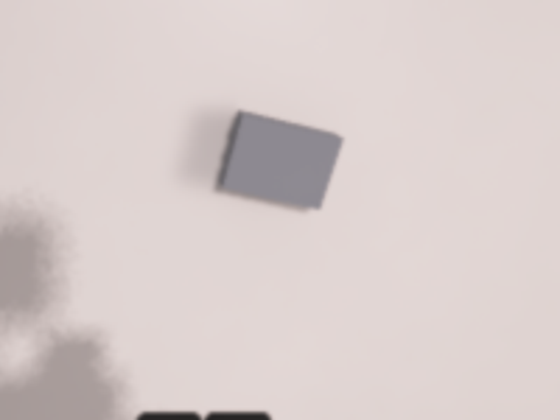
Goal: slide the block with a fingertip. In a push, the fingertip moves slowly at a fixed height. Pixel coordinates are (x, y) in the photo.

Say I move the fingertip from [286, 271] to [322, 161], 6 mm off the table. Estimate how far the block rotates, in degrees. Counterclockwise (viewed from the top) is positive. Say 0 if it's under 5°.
46
